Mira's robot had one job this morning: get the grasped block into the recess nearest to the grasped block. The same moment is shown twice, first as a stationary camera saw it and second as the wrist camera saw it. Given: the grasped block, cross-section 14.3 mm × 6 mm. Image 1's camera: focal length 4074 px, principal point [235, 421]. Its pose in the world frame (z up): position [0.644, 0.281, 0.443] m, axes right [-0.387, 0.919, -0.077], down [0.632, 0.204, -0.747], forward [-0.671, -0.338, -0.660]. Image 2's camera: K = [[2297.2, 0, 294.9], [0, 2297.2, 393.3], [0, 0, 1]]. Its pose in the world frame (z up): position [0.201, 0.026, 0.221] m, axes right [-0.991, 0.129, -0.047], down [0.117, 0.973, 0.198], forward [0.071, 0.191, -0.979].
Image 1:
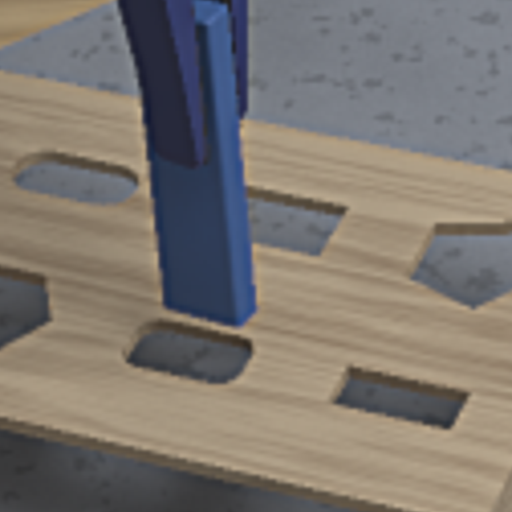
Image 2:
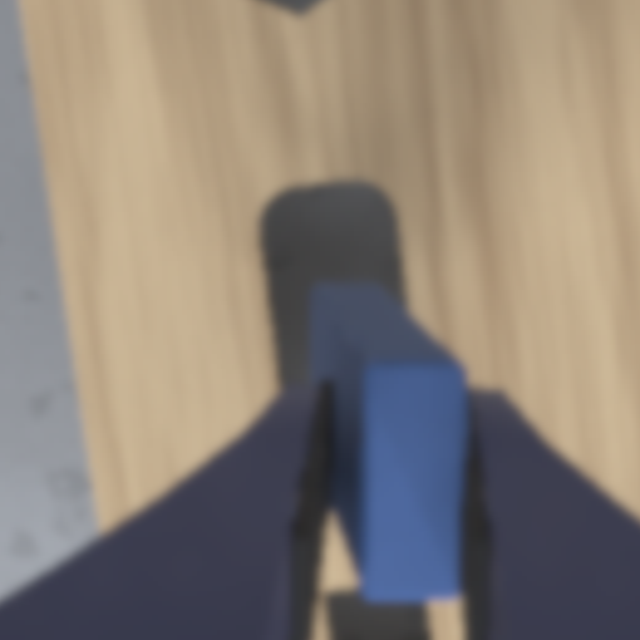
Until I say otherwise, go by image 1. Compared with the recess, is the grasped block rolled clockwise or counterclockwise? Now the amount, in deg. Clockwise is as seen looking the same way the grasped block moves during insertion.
8° clockwise

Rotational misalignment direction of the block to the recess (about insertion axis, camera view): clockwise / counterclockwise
clockwise

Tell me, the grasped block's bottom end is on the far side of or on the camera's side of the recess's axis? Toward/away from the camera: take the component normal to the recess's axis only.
Camera's side

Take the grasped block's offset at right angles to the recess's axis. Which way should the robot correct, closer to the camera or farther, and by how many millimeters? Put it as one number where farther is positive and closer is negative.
+1.6 mm

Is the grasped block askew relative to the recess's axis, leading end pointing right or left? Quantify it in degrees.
0°

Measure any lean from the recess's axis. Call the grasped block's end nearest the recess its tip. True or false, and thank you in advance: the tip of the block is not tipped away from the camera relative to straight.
True

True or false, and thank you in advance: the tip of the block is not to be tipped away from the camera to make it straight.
False

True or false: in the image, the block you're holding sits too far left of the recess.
False
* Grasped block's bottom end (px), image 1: [210, 310]
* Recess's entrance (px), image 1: [188, 351]
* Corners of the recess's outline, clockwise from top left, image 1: [145, 315], [262, 340], [232, 388], [114, 362]
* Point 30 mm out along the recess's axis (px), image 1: [171, 199]
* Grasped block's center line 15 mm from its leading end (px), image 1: [202, 227]
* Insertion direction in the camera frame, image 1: [0.08, 0.75, 0.66]
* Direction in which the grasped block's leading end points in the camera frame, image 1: [0.09, 0.82, 0.56]
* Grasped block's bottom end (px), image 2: [345, 370]
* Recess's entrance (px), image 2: [337, 300]
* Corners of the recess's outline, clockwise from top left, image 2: [251, 190], [392, 173], [421, 408], [282, 424]
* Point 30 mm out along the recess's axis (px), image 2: [324, 366]
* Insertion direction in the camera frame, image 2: [0.05, -0.20, 0.98]
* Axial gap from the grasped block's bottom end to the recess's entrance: 8.9 mm
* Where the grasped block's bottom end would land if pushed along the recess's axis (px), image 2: [348, 350]
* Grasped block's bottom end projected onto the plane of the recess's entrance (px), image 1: [215, 355]
